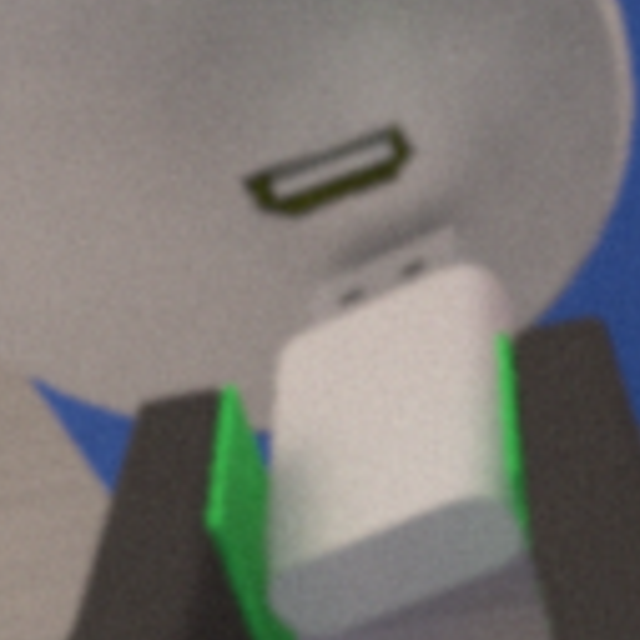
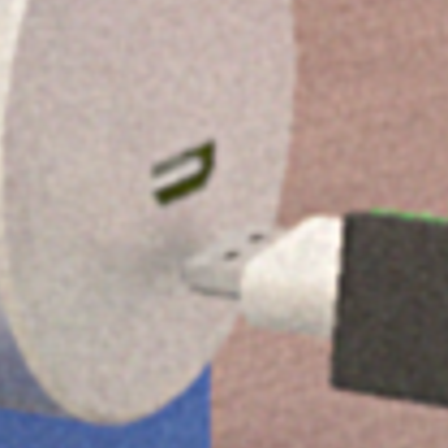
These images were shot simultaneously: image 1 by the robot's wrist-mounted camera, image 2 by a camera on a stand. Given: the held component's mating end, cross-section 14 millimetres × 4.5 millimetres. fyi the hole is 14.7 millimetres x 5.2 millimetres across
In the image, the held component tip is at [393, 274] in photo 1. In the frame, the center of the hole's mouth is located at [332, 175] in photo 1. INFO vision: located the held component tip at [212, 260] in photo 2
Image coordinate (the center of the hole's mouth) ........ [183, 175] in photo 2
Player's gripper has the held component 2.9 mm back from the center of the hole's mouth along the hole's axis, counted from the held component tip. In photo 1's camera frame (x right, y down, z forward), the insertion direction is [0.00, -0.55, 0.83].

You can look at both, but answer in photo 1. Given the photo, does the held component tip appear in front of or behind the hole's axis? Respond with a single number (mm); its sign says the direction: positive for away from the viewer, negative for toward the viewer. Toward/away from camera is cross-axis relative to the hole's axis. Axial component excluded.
8.6

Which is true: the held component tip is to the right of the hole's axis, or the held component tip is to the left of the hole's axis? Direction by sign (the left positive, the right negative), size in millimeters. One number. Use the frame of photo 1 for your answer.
-5.7

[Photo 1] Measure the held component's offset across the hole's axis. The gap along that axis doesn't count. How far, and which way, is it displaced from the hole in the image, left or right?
5.7 mm right

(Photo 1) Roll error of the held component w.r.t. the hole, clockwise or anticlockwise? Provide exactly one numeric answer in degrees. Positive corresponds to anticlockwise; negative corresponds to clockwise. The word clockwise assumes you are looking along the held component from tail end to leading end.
6

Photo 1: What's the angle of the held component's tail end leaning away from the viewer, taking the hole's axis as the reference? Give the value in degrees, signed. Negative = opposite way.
0

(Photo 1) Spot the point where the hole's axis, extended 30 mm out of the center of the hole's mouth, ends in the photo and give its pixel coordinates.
[321, 379]

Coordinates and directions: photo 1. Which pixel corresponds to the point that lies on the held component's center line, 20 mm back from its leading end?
[393, 411]

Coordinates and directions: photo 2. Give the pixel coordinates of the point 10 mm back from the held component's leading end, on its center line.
[288, 271]

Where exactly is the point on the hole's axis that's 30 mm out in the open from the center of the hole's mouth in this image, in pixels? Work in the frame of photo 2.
[416, 206]

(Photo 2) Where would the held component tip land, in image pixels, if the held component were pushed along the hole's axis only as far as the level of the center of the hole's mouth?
[190, 257]

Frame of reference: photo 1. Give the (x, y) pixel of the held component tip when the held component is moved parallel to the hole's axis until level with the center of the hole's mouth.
[393, 256]
